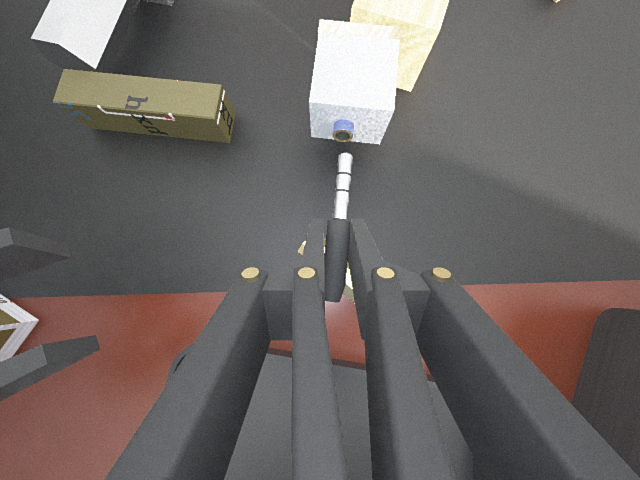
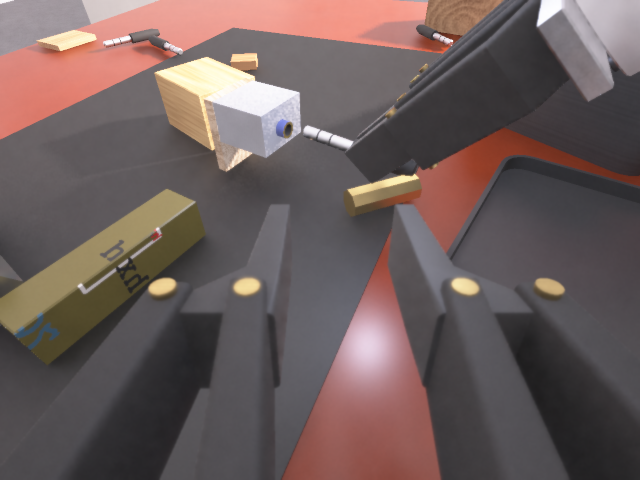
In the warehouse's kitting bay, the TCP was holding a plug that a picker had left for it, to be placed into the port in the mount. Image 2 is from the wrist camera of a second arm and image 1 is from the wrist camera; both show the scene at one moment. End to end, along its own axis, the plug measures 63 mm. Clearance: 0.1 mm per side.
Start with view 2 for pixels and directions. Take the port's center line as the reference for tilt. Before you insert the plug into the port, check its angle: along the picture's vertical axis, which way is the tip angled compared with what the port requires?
Up

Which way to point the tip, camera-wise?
Away from the camera.

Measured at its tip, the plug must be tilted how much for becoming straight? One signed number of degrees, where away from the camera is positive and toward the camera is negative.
+3°

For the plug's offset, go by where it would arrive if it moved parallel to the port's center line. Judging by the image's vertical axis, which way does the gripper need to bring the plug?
Down

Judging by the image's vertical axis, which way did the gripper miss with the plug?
Up

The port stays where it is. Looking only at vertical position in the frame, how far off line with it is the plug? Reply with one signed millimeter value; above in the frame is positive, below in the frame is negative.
+2.2 mm

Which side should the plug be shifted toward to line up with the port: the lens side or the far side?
the lens side

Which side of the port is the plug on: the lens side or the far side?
the far side
